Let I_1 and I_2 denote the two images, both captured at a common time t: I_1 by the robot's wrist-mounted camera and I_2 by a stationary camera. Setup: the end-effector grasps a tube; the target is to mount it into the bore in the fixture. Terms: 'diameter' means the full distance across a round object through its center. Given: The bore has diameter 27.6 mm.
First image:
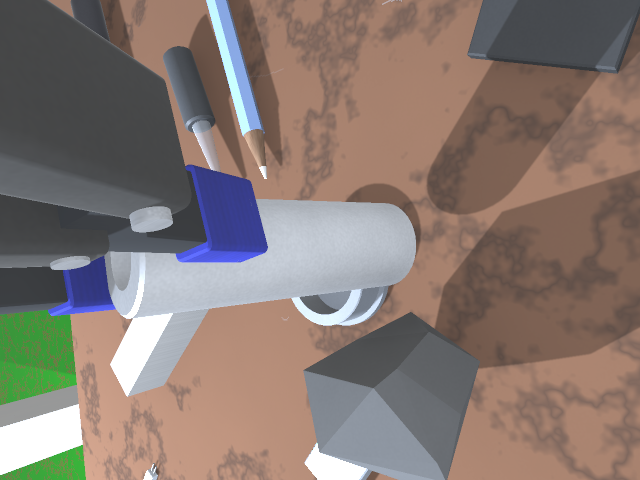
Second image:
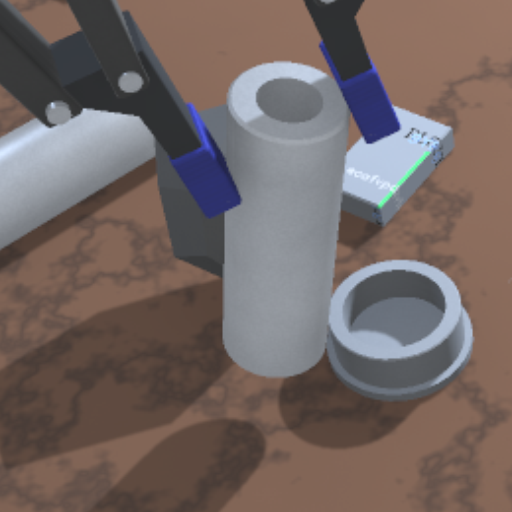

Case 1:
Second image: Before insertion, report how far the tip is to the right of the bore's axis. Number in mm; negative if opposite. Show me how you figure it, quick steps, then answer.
Tip at [275, 337], bore at [394, 308]
Gap along the axis ≈ 5.6 mm
Pushed straight in, it lands at [279, 351]
Its miss has a component of 121.8 px to the left
Scale that way ≈ 3.84 px/mm
Offset = 121.8 / 3.84 = 31.7 mm
Final answer: -31.7

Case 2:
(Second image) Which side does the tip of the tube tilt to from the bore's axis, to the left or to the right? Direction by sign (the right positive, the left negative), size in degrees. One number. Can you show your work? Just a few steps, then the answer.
Tip at [275, 337]
50 mm back along its center line: [283, 199]
If it were straight, that would be at [233, 197]
The difference has a component of 48.8 px to the right
At about 4.41 px/mm, that's 48.8 / 4.41 = 11.1 mm
Its tail end leans asin(11.1 / 50) = 13° that way, so its tip points to the left
Final answer: -13

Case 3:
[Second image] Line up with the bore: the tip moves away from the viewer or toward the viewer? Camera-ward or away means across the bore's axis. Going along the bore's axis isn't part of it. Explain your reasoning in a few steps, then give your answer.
The second image: tip at [275, 337], bore at [394, 308]
The first image: tip at [383, 244], bore at [321, 277]
Let g be the gap along the axis, d the offset away from the second image's camera, and s the offset to the right in the second image
s ≈ -31.7 mm
In the second image it looks -2.0 mm out along the axis: 0.67 g + 0.74 d + 0.04 s = -2.0
In the first image it looks -7.3 mm across the axis (down is positive): 1.0 d + 0.04 s = -7.3
Solving: g = 5.6 mm, d = -6.0 mm
Final answer: away
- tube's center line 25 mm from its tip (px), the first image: [323, 247]
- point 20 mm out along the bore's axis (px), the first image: [284, 282]
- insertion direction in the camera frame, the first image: [0.60, -0.04, 0.80]
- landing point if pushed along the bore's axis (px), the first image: [392, 243]
